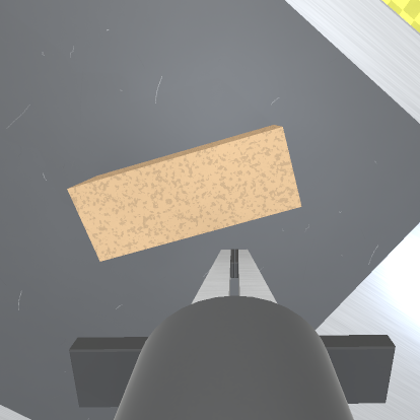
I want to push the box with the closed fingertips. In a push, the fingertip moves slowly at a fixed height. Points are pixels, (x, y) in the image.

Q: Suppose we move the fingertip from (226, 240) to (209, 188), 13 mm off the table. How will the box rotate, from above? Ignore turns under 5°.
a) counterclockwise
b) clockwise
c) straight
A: a

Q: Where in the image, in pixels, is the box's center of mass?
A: (191, 189)

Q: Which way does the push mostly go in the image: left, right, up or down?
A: up
